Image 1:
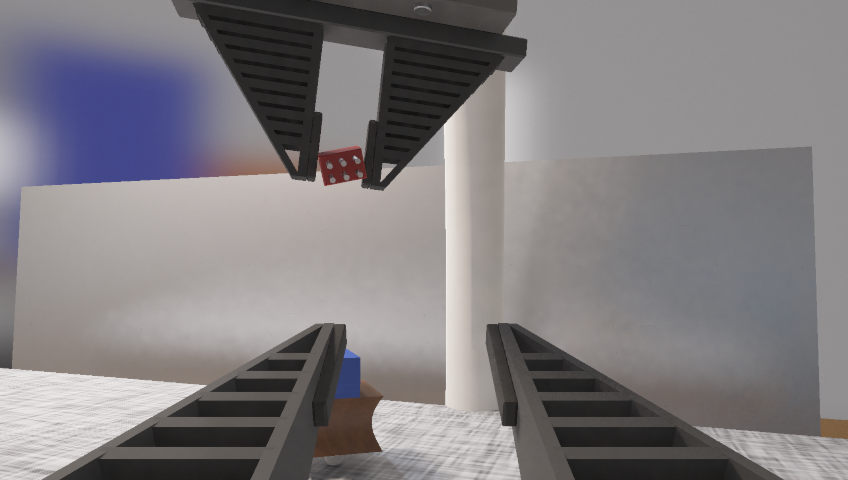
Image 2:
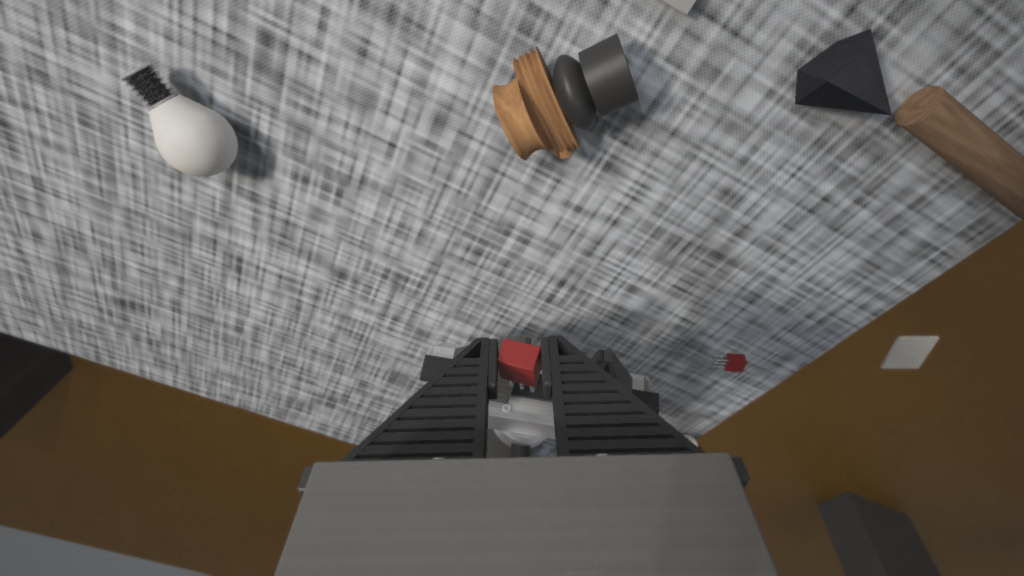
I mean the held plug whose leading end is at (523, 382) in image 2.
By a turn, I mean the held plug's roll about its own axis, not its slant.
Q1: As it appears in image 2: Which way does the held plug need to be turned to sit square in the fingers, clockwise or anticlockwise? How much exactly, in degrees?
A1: Anticlockwise, 18°

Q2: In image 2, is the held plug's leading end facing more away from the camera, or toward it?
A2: Away

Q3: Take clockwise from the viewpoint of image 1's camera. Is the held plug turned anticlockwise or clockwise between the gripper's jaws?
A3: Anticlockwise

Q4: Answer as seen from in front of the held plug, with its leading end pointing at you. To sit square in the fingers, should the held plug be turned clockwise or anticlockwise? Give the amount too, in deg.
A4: Clockwise, 18°
